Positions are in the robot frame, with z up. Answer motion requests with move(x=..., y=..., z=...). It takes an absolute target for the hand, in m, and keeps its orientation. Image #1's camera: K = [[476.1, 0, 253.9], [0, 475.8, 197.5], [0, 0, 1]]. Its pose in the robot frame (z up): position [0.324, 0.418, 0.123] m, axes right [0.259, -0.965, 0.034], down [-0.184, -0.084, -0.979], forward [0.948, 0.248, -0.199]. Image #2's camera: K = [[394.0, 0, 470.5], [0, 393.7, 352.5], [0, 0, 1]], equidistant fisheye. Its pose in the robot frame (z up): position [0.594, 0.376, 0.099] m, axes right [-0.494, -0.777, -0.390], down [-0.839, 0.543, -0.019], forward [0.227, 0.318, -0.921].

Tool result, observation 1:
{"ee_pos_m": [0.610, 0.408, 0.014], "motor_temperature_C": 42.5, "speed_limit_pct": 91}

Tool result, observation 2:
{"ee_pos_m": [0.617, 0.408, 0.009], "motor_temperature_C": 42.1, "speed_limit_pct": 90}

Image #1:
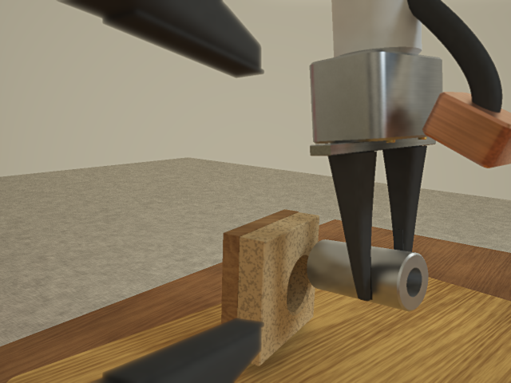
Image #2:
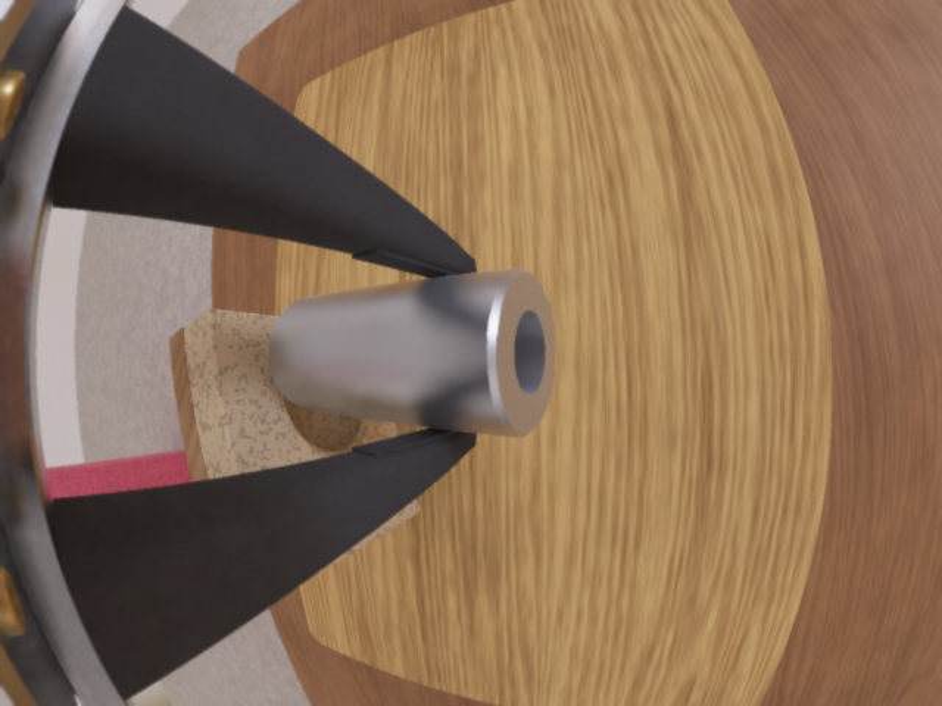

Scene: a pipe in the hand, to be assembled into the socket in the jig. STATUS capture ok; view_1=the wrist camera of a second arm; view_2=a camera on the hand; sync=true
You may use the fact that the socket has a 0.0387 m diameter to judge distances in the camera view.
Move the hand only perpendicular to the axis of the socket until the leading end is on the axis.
move(x=0.606, y=0.411, z=-0.005)

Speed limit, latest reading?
90%
